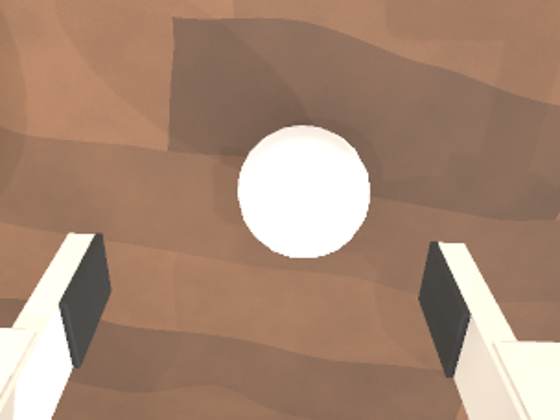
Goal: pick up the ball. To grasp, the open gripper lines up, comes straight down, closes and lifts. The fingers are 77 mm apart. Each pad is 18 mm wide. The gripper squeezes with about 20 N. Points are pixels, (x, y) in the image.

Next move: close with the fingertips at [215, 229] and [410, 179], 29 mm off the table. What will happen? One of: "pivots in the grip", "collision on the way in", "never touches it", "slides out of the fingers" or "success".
success
